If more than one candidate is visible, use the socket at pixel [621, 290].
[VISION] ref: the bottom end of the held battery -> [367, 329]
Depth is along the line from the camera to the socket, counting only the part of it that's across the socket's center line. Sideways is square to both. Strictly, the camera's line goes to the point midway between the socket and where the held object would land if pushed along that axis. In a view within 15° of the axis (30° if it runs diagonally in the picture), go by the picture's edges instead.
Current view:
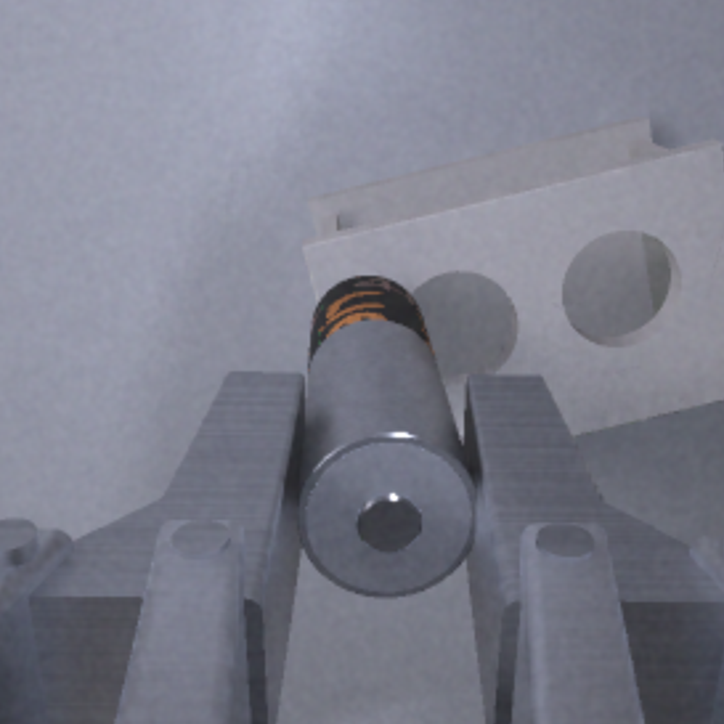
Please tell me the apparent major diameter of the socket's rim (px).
124 px

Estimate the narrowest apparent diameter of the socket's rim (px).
112 px

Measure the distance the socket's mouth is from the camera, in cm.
16.5 cm

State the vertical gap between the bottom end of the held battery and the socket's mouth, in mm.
1.2 mm

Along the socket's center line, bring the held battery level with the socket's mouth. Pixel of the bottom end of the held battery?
[367, 326]

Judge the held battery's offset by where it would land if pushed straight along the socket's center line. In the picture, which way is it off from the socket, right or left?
left

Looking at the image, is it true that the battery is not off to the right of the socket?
Yes

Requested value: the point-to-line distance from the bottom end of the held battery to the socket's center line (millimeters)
42.3 mm
